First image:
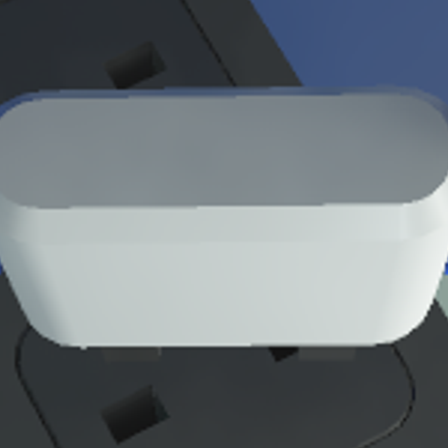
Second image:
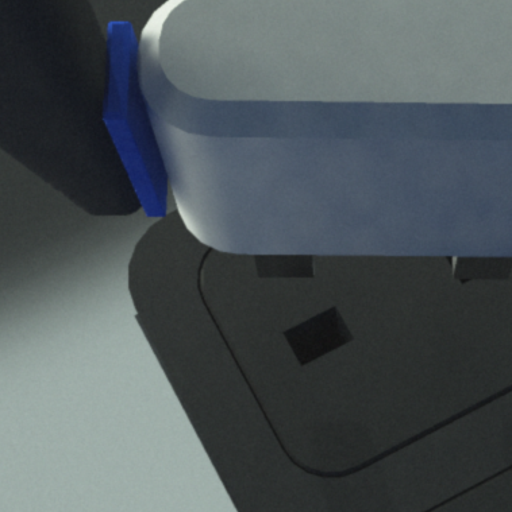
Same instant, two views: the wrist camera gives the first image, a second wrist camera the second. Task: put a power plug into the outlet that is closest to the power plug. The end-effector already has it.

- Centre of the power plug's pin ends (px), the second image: x=383, y=263
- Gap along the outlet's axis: 9 mm
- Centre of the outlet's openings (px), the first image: x=213, y=373
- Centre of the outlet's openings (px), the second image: x=398, y=294
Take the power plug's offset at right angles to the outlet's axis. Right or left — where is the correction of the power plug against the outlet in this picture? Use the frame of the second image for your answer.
Right
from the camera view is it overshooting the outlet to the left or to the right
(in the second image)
to the left
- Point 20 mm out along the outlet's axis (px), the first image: x=212, y=306
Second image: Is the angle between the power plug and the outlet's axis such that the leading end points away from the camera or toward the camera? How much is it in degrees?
Toward, 1°
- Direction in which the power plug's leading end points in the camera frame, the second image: [-0.02, 0.23, 0.97]
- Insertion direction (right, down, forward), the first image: [0.00, 0.22, 0.97]
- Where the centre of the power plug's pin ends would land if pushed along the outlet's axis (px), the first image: x=228, y=374
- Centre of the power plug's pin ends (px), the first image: x=229, y=346
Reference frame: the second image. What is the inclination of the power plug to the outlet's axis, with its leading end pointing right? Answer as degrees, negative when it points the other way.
-1
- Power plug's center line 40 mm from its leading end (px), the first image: x=219, y=170
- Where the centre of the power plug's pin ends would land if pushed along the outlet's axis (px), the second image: x=383, y=293
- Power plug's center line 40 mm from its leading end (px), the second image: x=392, y=69
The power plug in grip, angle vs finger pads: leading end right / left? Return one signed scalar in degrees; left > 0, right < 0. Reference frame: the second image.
1
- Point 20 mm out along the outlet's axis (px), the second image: x=400, y=225
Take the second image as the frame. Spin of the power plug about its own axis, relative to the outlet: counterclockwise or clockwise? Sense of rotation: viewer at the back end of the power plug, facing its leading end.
Clockwise
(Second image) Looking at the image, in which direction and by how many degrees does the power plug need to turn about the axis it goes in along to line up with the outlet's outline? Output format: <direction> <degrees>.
counterclockwise 28
